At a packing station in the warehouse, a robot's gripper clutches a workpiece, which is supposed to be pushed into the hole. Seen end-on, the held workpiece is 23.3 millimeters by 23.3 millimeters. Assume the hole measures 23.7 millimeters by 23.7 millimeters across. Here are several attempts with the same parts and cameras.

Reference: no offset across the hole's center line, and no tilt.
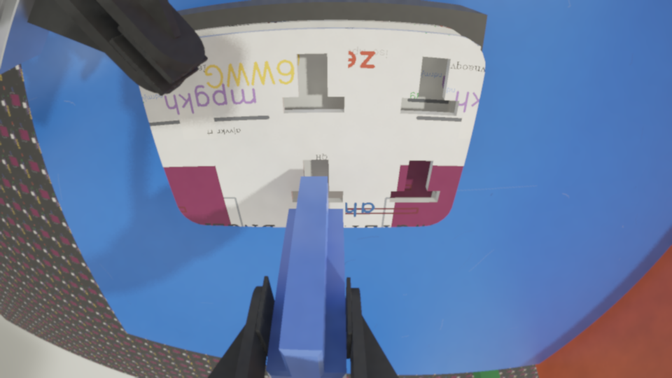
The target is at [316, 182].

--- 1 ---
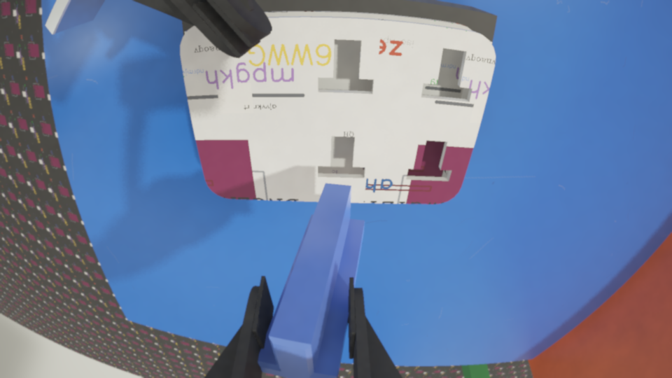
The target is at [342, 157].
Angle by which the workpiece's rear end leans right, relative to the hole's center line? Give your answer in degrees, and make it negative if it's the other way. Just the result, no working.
-10
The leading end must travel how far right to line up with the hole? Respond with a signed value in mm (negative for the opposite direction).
2
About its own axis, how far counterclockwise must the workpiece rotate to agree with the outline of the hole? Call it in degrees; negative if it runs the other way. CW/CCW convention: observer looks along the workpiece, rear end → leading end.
-2
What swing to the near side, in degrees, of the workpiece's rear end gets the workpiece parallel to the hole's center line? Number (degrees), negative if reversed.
-5

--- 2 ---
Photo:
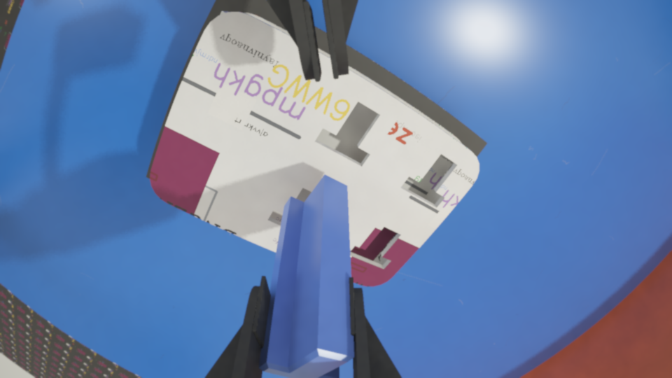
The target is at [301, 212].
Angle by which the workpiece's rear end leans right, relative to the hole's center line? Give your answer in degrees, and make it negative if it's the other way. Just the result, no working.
-4
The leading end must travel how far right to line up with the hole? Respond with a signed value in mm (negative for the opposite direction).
-9
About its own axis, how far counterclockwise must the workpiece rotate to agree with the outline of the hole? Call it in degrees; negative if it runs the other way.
0
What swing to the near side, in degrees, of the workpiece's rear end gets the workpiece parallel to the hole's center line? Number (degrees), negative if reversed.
9

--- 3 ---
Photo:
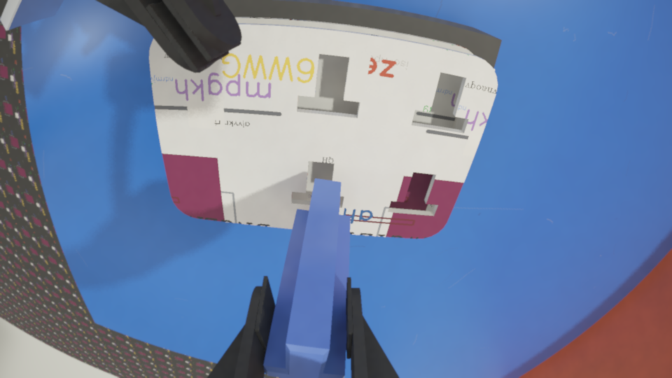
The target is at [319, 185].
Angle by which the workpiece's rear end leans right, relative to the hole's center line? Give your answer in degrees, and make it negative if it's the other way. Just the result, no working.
-3
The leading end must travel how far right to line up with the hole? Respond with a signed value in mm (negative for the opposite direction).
-3
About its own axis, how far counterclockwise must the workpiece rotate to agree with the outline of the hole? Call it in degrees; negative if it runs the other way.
0
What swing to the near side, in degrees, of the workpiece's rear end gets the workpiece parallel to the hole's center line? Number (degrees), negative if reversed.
-1

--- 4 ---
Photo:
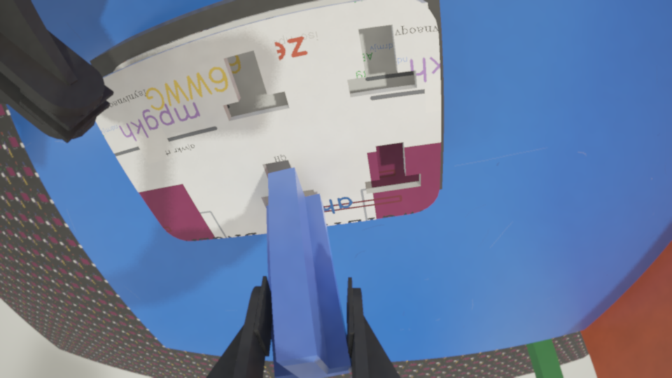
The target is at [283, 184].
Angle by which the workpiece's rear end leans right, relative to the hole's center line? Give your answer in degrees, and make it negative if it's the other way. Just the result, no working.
9
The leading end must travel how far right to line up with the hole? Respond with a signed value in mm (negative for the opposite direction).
-3
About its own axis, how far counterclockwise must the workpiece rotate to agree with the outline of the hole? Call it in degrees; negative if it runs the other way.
0
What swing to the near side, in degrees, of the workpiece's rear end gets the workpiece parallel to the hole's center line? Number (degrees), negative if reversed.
2

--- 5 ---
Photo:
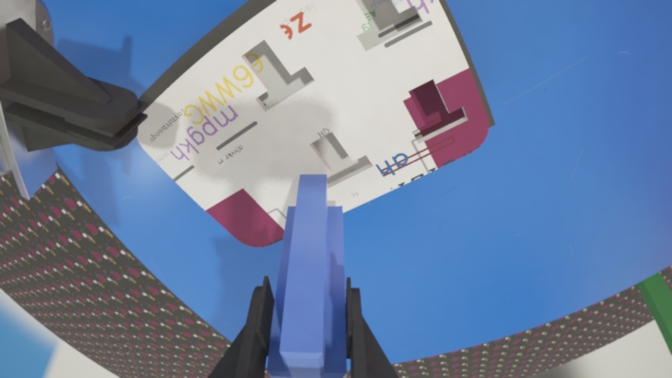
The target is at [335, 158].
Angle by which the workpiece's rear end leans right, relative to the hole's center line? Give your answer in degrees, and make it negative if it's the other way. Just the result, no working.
0
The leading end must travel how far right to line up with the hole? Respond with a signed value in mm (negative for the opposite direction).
8
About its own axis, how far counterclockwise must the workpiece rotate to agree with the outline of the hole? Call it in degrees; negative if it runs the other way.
32
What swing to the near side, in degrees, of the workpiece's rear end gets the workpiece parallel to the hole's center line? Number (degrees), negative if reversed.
2

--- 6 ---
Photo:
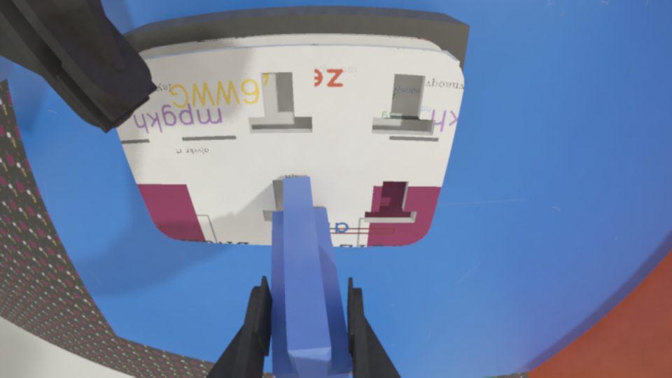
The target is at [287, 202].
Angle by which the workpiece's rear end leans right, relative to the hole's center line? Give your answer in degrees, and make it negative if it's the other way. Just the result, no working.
7
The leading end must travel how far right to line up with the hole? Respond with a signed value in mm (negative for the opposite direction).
-4
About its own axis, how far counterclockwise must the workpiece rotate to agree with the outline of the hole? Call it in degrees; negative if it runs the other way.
0
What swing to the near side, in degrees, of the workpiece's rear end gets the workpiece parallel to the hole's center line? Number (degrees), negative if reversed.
-2

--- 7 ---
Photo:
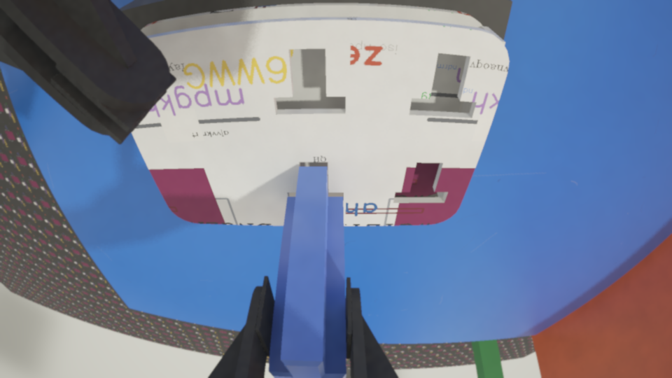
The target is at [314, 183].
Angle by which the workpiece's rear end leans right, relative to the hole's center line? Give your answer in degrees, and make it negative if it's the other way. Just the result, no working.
0
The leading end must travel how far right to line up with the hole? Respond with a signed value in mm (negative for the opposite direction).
0
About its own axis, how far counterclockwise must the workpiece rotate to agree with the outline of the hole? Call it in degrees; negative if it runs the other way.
0
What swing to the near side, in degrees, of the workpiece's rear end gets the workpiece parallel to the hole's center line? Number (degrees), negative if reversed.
0
